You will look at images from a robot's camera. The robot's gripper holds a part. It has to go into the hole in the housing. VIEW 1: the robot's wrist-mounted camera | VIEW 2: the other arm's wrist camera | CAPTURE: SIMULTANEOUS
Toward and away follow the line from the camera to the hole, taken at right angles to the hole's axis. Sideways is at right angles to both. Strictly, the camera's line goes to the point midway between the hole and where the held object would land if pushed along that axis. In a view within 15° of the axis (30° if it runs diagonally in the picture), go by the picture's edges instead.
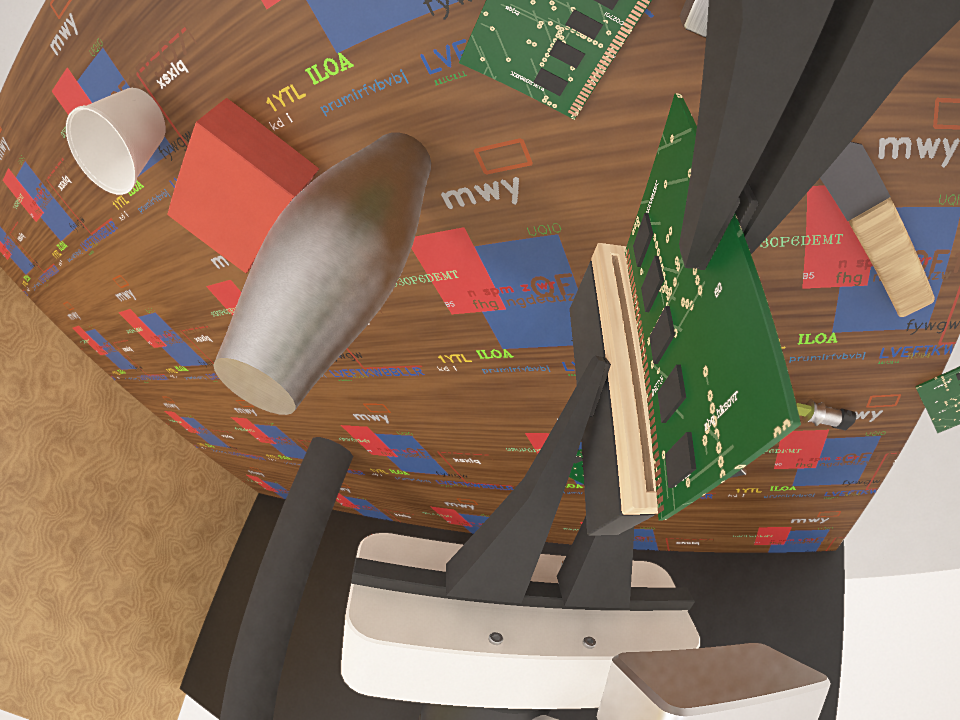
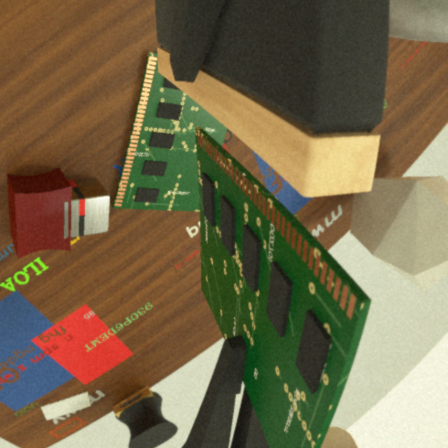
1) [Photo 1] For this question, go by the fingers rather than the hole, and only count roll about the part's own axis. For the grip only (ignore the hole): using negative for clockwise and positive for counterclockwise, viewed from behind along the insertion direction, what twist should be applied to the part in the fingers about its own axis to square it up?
2°
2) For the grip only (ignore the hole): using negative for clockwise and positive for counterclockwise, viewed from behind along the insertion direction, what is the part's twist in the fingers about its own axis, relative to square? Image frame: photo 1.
-2°
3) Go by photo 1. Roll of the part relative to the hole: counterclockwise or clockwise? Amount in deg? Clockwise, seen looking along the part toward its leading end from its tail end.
2° clockwise
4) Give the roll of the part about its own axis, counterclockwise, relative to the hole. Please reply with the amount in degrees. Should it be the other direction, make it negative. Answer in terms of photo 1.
-2
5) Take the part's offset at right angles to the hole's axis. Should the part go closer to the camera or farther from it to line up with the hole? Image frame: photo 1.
Farther
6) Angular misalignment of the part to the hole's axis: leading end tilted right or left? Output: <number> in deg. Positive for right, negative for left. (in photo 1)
+5
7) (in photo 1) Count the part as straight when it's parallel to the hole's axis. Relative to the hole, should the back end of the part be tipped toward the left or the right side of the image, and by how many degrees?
Toward the right side, 5 degrees
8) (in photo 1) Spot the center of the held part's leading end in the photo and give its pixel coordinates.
(645, 367)
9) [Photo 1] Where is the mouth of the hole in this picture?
(633, 357)
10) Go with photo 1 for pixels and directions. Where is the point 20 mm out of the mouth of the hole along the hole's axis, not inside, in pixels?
(662, 315)
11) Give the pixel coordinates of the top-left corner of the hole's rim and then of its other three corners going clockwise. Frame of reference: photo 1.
(612, 256), (618, 257), (654, 486), (646, 486)
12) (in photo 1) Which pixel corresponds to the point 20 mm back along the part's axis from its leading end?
(672, 320)
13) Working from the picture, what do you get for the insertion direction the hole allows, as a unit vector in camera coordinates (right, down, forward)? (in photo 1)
[-0.12, 0.51, 0.85]
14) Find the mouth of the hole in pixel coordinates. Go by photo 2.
(227, 106)
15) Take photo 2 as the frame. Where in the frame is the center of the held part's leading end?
(256, 182)
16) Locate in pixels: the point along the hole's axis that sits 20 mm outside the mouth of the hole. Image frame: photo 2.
(221, 198)
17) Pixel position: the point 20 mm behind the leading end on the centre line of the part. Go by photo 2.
(253, 270)
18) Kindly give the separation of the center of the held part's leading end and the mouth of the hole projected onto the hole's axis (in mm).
12.1
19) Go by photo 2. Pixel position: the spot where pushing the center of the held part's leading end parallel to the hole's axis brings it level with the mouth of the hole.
(261, 119)
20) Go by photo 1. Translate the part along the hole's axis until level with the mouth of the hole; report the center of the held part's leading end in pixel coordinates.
(627, 390)
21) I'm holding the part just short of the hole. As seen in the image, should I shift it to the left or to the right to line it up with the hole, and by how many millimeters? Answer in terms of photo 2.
To the left, 6.8 mm
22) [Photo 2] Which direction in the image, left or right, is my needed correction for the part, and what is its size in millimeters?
Left, 6.8 mm
